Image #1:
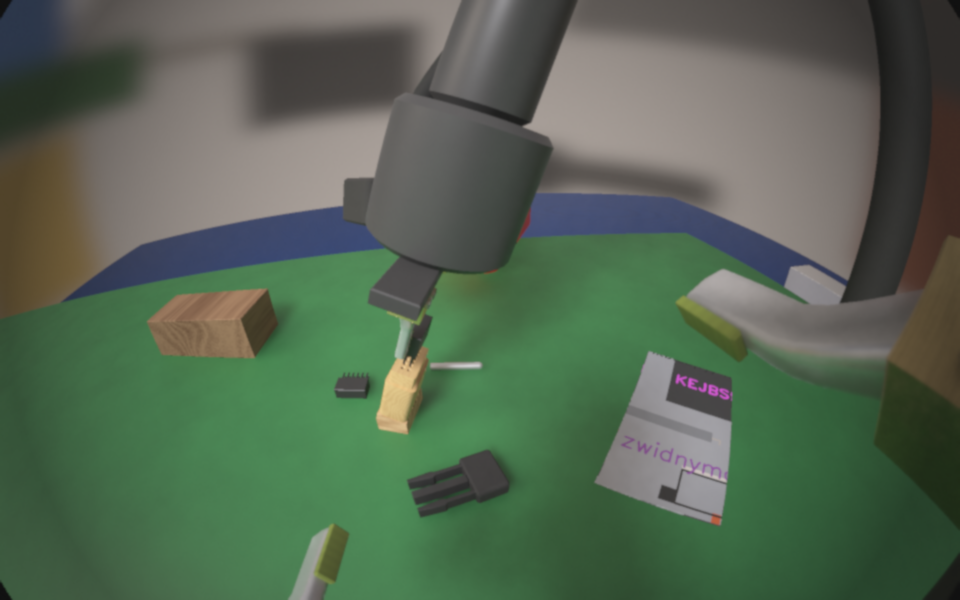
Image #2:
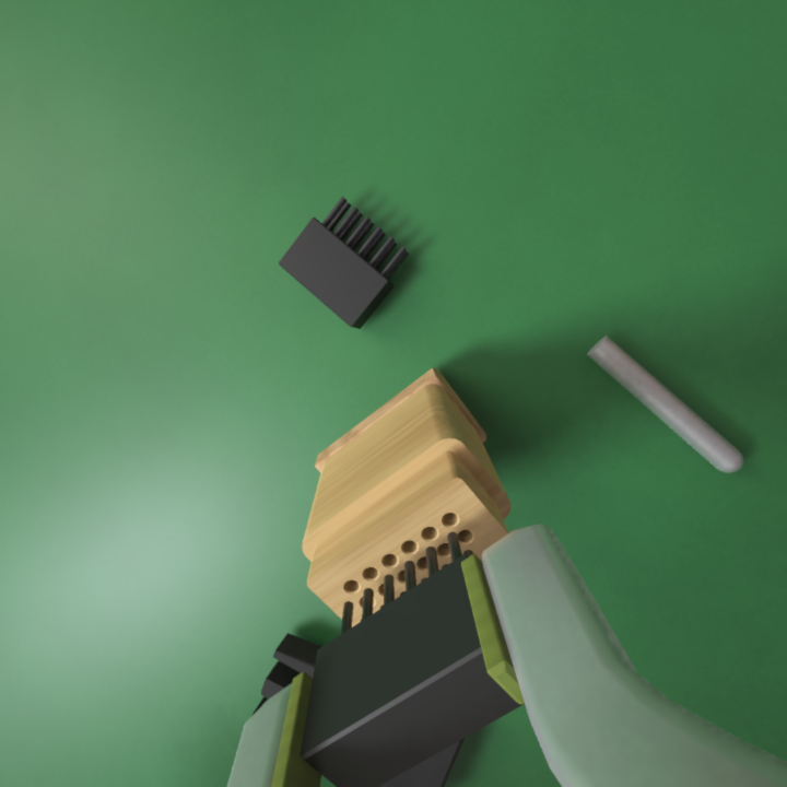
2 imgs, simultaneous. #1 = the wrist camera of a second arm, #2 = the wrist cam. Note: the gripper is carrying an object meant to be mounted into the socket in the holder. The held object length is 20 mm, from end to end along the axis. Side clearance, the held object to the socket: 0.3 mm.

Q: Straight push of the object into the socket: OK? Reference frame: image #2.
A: Yes. It's lined up and straight, so guide it straight in.
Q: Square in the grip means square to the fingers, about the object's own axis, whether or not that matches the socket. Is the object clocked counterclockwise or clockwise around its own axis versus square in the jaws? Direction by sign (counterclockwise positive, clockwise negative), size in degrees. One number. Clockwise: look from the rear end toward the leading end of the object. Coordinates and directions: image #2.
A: -1
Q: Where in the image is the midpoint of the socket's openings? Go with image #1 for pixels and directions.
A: (411, 359)
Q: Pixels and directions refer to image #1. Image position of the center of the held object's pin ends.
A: (412, 354)
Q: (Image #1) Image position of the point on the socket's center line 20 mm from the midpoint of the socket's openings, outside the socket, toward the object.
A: (418, 331)
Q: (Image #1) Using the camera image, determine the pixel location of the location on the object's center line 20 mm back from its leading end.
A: (419, 325)
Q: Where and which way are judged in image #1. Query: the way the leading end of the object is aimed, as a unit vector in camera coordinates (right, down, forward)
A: [-0.31, 0.81, 0.49]
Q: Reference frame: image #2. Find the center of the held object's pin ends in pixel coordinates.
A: (407, 580)
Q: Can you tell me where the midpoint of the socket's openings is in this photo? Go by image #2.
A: (407, 562)
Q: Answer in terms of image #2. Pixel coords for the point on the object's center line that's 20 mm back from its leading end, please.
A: (415, 725)
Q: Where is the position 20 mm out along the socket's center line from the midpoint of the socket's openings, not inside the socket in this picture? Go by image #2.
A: (416, 689)
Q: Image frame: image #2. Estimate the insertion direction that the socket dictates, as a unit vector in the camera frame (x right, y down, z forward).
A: [-0.02, -0.31, 0.95]
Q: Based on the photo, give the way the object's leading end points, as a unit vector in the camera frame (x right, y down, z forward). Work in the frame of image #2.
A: [-0.01, -0.32, 0.95]
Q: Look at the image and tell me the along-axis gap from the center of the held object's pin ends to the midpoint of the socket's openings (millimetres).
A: 3.7 mm
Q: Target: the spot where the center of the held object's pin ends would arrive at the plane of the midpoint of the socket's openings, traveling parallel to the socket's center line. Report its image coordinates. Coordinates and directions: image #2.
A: (406, 562)
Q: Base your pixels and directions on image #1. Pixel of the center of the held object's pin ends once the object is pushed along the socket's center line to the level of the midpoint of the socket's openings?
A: (410, 359)
